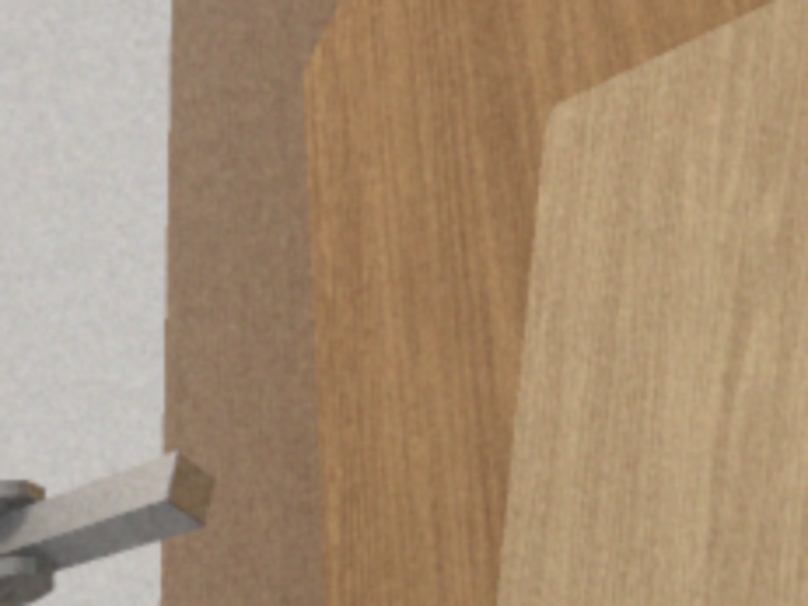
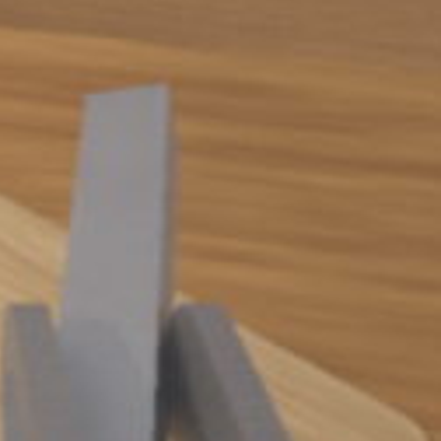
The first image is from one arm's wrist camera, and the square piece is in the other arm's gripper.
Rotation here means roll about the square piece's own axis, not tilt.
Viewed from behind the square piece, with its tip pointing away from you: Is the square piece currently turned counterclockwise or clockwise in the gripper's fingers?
Counterclockwise
